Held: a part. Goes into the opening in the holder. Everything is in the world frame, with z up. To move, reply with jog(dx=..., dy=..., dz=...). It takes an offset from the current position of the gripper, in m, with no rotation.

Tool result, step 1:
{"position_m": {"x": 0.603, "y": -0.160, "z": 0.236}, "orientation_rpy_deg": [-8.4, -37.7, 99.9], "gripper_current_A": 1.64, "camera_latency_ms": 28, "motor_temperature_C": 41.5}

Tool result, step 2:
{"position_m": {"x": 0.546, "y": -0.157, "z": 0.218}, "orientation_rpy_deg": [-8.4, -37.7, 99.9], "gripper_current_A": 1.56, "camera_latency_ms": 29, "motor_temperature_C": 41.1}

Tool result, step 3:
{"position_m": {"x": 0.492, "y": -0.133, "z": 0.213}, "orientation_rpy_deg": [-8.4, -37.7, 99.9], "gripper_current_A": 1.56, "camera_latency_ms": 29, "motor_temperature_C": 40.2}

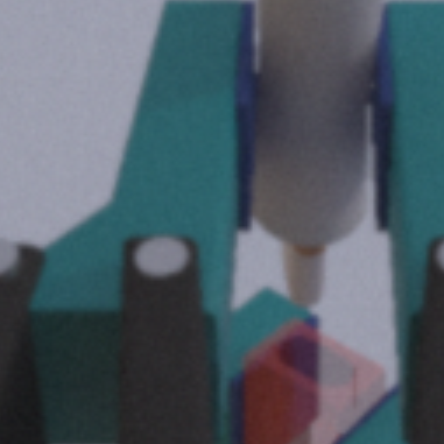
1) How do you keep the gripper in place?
jog(dx=0.000, dy=0.000, dz=0.000)

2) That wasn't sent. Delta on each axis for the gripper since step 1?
{"x": -0.111, "y": 0.027, "z": -0.023}
